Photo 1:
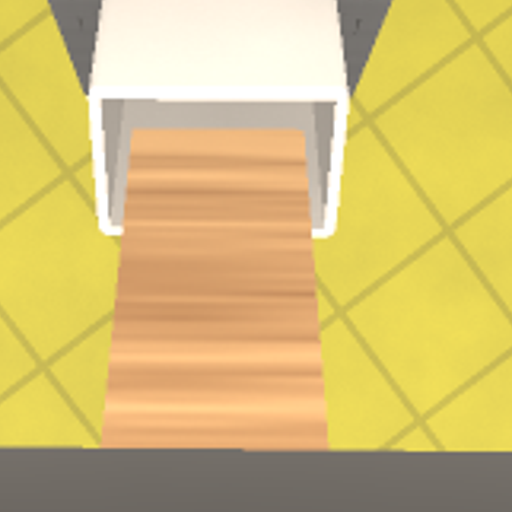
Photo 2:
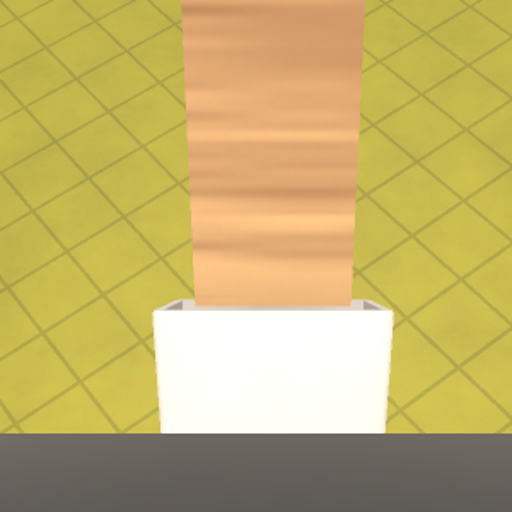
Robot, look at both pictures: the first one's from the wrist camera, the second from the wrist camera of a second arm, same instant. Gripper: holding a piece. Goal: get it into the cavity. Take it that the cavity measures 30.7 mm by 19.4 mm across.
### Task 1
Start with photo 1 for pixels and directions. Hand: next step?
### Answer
It's lined up and straight, so slide it straight in.
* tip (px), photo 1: x=217, y=167
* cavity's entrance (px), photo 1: x=217, y=167
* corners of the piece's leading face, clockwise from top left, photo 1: x=132, y=128, x=303, y=129, x=298, y=205, x=136, y=204
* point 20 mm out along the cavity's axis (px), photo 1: x=216, y=255
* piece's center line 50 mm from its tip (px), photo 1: x=214, y=422
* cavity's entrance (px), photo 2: x=273, y=304
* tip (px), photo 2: x=273, y=303
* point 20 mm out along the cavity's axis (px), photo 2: x=273, y=156
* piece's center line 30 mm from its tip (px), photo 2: x=273, y=71
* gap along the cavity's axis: 0 mm
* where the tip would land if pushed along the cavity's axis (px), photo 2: x=273, y=304
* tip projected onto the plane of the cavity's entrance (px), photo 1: x=217, y=167
